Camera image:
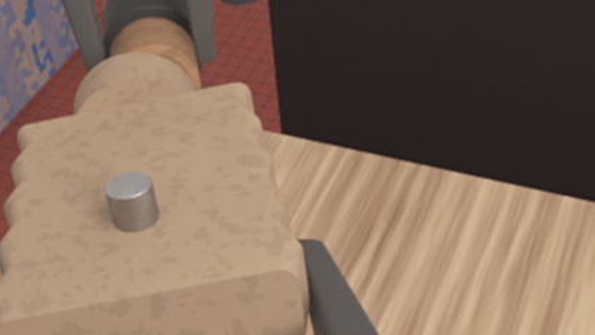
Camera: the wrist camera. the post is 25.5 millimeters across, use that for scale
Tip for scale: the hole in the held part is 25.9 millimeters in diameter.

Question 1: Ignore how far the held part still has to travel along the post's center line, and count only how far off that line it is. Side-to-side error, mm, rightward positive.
-5.1 mm
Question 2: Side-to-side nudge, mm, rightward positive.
5.1 mm
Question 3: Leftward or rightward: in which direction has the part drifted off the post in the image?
Leftward
